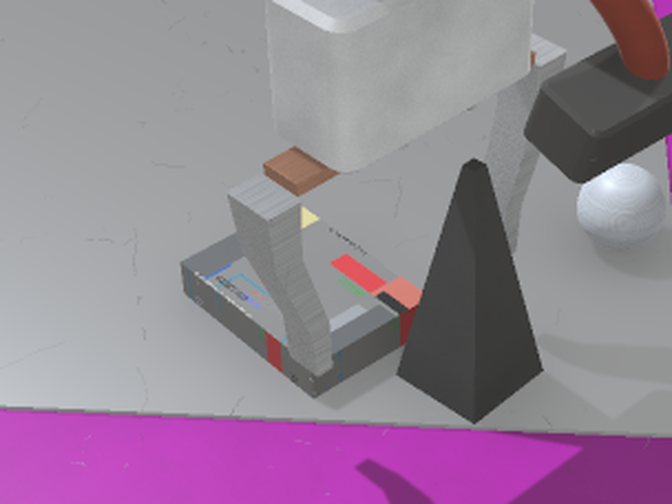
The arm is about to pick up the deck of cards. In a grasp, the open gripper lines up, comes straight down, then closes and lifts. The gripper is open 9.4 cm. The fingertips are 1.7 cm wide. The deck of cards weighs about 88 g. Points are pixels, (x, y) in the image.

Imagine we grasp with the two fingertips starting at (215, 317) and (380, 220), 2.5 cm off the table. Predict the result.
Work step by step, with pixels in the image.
Way in: clear.
Between the pads: nothing. They close 0.6 cm short of it.
Answer: The fingers miss it, and close on air.
